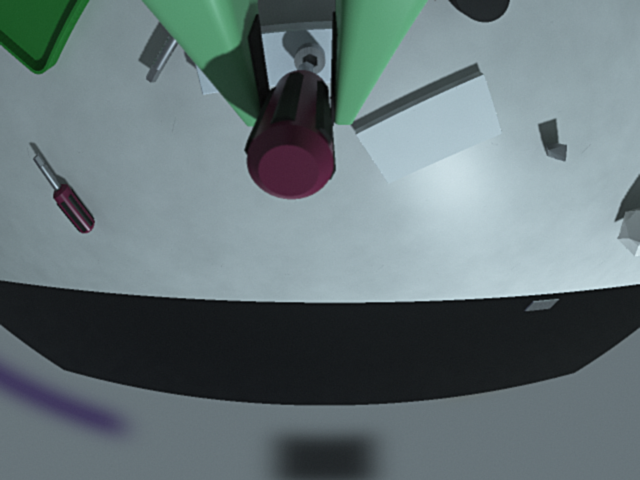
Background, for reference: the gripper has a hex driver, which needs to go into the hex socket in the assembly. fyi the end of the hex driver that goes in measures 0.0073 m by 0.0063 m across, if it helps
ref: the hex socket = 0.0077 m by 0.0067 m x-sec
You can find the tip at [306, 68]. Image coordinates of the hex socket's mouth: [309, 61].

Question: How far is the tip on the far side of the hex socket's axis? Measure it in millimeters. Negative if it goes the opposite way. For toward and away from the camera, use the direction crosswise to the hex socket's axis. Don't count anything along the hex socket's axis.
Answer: 0.5
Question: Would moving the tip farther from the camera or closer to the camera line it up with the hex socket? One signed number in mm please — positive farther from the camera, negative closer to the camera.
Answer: -0.5
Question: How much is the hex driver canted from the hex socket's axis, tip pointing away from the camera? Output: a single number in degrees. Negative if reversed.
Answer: 5
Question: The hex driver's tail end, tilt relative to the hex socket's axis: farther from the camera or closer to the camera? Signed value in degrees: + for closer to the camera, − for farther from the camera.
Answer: 5
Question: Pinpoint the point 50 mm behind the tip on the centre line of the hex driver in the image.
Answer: [299, 105]
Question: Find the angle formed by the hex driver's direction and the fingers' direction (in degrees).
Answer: 68 degrees
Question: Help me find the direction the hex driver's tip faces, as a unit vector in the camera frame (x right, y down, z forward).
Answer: [0.00, -0.70, 0.71]
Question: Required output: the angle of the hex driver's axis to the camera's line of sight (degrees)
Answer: 13 degrees
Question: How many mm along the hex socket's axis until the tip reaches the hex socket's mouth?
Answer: 10.6 mm
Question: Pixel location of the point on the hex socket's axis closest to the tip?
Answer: [309, 68]
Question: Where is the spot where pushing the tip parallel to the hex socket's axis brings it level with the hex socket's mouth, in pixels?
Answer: [307, 62]
